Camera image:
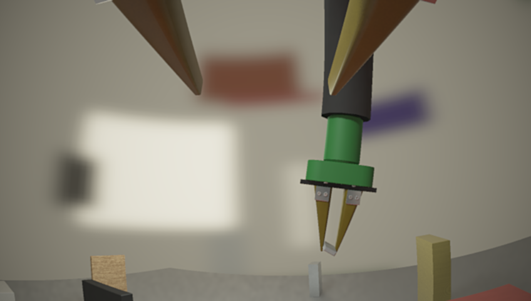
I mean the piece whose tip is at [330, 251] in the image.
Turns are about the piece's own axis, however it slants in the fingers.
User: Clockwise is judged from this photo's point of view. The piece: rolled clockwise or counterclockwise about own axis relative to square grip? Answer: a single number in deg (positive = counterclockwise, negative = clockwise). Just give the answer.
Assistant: -23

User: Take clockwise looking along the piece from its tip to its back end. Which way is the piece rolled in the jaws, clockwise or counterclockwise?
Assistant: Clockwise

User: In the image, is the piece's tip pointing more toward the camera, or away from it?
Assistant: Toward
